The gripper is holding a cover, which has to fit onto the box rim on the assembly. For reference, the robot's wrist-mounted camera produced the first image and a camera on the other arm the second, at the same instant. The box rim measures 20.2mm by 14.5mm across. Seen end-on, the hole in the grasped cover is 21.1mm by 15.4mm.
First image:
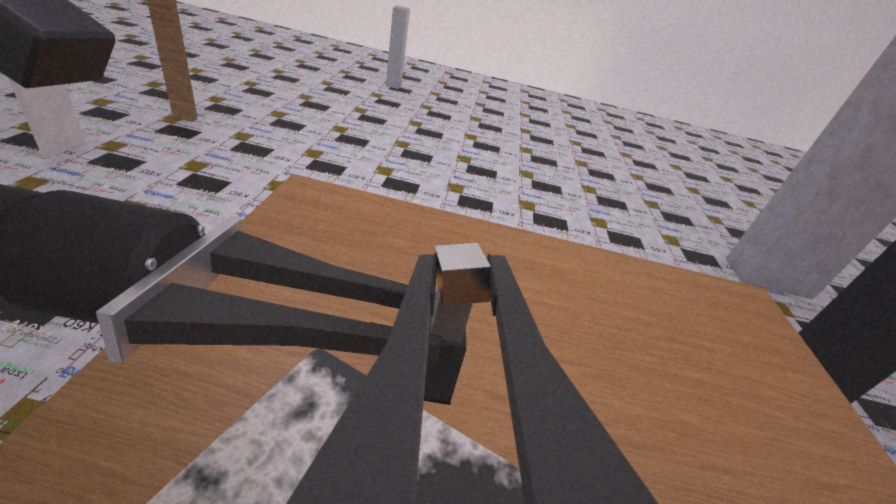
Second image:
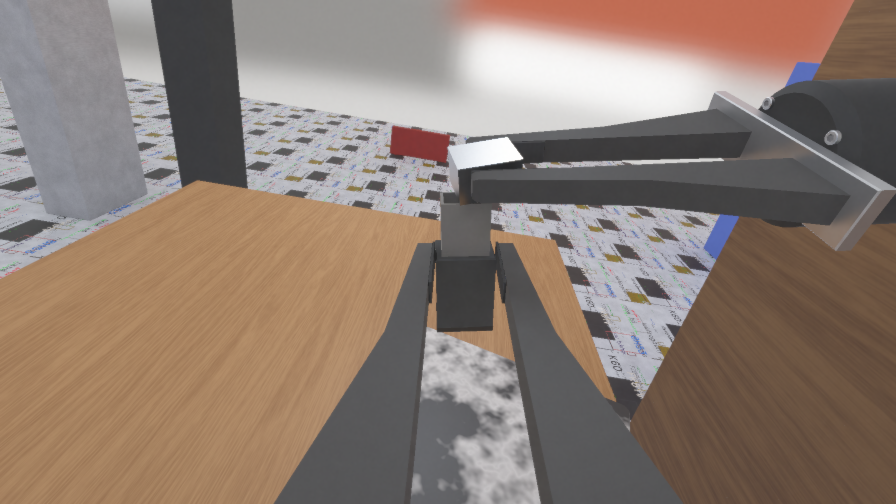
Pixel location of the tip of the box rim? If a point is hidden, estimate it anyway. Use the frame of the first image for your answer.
[456, 285]
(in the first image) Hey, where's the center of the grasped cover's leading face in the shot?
[461, 289]
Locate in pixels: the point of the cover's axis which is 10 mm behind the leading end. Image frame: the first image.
[461, 268]
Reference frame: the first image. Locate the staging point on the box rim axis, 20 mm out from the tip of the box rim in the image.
[466, 246]
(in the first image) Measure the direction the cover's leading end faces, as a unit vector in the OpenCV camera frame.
[0.02, 0.92, 0.40]
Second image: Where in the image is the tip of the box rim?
[465, 197]
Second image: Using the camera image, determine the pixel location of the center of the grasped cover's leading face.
[484, 188]
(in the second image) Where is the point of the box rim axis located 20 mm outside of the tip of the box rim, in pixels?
[465, 148]
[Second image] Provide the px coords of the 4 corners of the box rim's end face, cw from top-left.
[440, 192], [487, 191], [492, 203], [440, 204]
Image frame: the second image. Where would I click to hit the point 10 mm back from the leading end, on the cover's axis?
[484, 166]
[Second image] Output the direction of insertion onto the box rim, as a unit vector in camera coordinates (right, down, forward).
[0.01, 0.89, 0.46]
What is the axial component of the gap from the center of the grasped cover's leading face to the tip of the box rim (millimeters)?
3.3
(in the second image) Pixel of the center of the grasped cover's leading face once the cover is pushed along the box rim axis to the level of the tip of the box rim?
[484, 196]
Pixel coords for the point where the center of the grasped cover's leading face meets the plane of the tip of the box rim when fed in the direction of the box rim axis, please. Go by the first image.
[459, 296]
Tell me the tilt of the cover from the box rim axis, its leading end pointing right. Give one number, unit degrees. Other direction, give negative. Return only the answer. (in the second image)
3
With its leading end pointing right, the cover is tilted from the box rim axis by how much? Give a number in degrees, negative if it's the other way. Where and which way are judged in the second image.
3
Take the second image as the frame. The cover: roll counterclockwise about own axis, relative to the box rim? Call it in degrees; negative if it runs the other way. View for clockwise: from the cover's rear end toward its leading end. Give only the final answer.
9
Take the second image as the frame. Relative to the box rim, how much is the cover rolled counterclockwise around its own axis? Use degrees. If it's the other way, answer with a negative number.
9
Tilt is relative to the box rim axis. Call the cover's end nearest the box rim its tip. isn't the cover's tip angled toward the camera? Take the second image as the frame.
no
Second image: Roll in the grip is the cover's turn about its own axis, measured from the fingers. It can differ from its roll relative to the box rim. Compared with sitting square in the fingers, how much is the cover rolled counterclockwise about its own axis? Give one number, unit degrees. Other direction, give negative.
9
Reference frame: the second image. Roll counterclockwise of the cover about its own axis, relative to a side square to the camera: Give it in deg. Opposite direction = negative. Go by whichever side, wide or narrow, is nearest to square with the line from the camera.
15
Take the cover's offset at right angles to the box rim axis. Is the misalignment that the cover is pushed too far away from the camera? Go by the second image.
Yes
